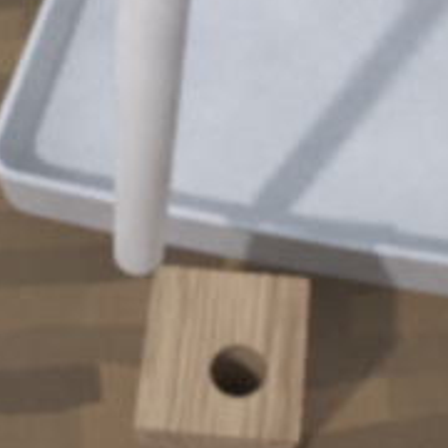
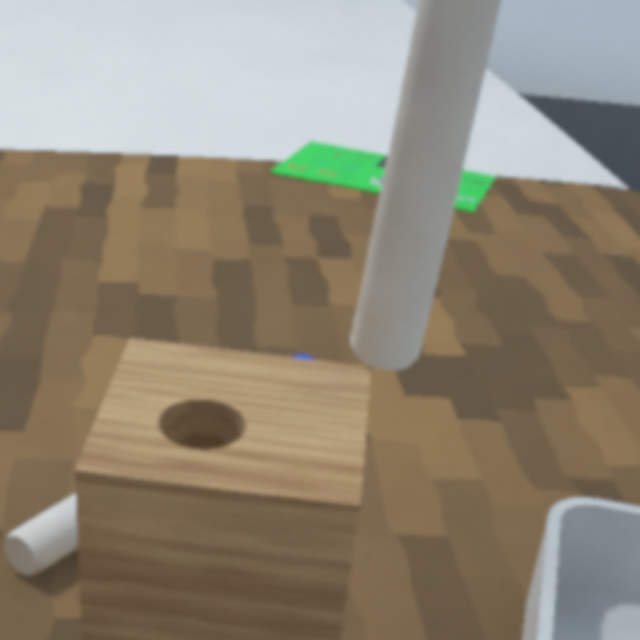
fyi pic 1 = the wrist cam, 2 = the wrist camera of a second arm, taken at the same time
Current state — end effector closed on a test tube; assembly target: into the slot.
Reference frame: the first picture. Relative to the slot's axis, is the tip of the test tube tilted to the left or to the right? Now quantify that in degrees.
Left, 2°

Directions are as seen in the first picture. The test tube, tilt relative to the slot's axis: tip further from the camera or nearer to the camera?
Nearer

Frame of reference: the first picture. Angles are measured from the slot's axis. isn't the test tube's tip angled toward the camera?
yes

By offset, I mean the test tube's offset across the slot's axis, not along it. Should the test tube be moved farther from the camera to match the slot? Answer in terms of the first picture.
No

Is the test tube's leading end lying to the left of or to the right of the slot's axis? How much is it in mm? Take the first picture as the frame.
Left, 21.7 mm

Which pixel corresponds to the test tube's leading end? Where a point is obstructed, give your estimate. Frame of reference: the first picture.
(138, 254)

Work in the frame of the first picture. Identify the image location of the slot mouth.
(238, 370)

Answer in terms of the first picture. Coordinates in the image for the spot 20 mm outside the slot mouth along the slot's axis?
(246, 343)

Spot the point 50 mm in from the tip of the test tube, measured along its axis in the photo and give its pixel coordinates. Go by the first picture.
(146, 125)

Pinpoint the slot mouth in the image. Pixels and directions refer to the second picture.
(202, 423)

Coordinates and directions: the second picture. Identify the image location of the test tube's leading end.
(383, 352)

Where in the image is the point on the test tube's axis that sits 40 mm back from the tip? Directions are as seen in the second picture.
(441, 86)

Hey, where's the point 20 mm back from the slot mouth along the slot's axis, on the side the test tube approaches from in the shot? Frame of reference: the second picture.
(208, 282)

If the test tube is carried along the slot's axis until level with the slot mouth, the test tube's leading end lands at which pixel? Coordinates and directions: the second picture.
(383, 355)

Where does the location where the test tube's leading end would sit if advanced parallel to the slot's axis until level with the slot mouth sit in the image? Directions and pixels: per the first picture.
(138, 255)
